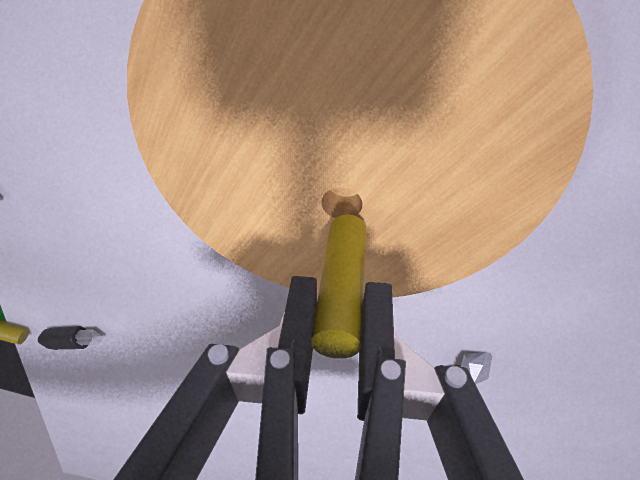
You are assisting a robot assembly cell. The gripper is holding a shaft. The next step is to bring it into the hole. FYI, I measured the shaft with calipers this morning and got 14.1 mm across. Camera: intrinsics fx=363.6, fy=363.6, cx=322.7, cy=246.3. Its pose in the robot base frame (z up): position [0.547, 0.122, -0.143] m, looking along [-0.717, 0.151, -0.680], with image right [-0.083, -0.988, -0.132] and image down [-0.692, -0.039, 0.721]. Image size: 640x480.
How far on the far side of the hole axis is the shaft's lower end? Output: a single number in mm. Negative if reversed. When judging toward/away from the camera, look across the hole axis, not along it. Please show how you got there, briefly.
Leading end at (348,229), hole at (341,204)
Gap along the axis ≈ 6.0 mm
Pushed straight in, it lands at (349,218)
Its miss has a component of 13.7 px further from the camera
Scale that way ≈ 1.97 px/mm
Offset = 13.7 / 1.97 = 7.0 mm
So: +7.0
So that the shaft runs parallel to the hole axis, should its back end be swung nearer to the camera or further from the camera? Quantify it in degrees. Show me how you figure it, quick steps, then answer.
If it were straight, the shaft would be seen about 44° from end-on
It's seen about 40° from end-on
Its back end leans 44 - 40 = 4° nearer to the camera, so its leading end points further from the camera
So: Further, 4°
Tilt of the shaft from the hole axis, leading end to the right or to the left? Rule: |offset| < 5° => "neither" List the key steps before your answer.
Leading end at (348,229)
50 mm back along its center line: (335,342)
If it were straight, that would be at (333,349)
The difference has a component of 1.5 px to the right
At about 3.54 px/mm, that's 1.5 / 3.54 = 0.4 mm
Its back end leans asin(0.4 / 50) = 0° that way
So: neither
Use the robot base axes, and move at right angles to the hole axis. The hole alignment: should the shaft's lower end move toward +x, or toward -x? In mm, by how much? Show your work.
Move to the right ≈ -3.7 mm, along [-0.14, -0.99, 0.00]
Move further from the camera ≈ -7.0 mm, along [-0.99, 0.14, 0.00]
x: -3.7 × -0.14 + -7.0 × -0.99 = 7.4 mm
So: +x, 7.4 mm
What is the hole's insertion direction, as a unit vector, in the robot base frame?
[0.00, 0.00, -1.00]
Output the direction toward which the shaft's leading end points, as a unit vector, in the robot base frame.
[-0.07, 0.02, -1.00]
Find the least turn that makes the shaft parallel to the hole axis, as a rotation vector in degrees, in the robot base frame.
[-1, -4, 0]
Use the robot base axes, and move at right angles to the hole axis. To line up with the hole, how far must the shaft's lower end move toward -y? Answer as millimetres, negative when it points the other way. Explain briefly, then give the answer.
Move to the right ≈ -3.7 mm, along [-0.14, -0.99, 0.00]
Move further from the camera ≈ -7.0 mm, along [-0.99, 0.14, 0.00]
y: -3.7 × -0.99 + -7.0 × 0.14 = 2.7 mm
So: -2.7
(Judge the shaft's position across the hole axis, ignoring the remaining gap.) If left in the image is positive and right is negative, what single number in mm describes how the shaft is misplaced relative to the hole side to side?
-3.7 mm
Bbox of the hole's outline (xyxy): [321, 187, 362, 219]
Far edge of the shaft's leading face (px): (346,243)
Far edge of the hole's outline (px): (339,219)
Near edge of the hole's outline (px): (343,187)
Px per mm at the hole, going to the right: 2.6
